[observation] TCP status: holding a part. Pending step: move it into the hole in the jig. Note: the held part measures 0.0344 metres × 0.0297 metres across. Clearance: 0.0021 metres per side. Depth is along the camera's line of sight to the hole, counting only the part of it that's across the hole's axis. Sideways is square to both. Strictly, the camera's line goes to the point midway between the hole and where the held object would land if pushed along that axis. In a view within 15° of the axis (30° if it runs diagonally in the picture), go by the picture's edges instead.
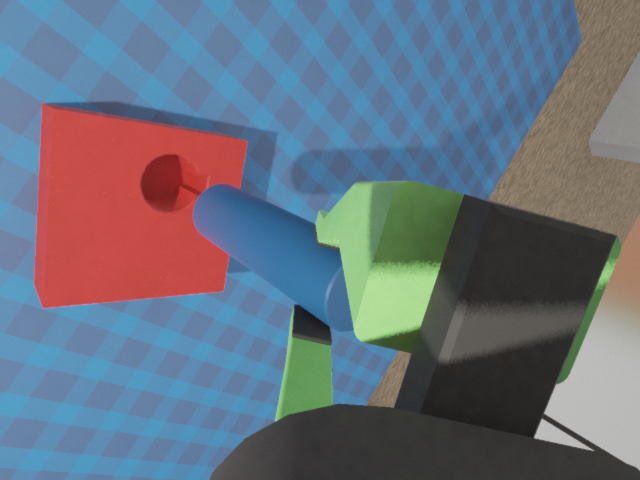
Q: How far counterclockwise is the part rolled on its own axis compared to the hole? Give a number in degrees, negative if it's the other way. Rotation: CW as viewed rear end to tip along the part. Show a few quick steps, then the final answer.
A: Across its tip, its midline runs from [214, 238] to [225, 185]
Matched to the hole, that would run from [216, 238] to [224, 184]
So it's rolled about 4° clockwise
Final answer: -4
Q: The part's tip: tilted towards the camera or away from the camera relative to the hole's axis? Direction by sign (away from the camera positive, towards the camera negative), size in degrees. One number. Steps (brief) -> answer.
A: Tip at [220, 211]
50 mm back along its center line: [274, 243]
If it were straight, that would be at [274, 243]
The difference has a component of 0.0 px towards the camera
At about 1.84 px/mm, that's 0.0 / 1.84 = 0.0 mm
Its rear end leans asin(0.0 / 50) = 0° that way
Final answer: 0
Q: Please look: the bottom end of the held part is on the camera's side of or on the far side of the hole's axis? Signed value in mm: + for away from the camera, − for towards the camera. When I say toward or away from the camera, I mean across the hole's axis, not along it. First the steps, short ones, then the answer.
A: Tip at [220, 211], hole at [172, 184]
Gap along the axis ≈ 49.3 mm
Pushed straight in, it lands at [181, 189]
Its miss has a component of 11.0 px away from the camera
Scale that way ≈ 1.65 px/mm
Offset = 11.0 / 1.65 = 6.7 mm
Final answer: 6.7
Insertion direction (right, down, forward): [-0.62, -0.31, 0.72]
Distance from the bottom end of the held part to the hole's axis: 6.7 mm
